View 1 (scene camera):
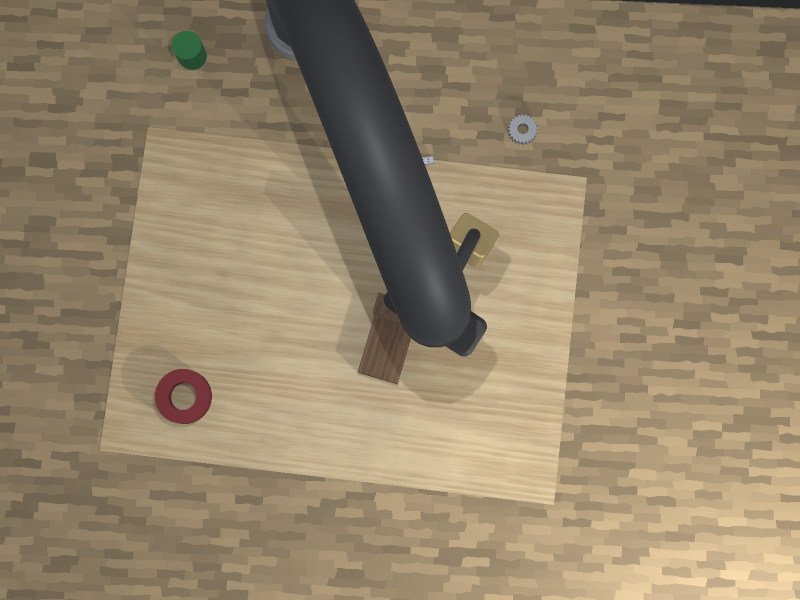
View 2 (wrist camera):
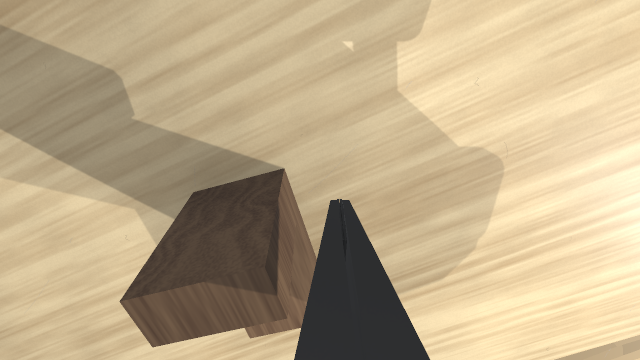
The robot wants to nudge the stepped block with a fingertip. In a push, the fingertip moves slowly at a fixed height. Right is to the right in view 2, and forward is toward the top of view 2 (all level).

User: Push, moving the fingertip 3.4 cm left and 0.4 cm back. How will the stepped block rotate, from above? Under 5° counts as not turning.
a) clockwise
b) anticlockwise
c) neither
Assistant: b

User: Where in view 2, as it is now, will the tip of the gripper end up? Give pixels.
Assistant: [249, 226]

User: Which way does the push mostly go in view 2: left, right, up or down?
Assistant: left
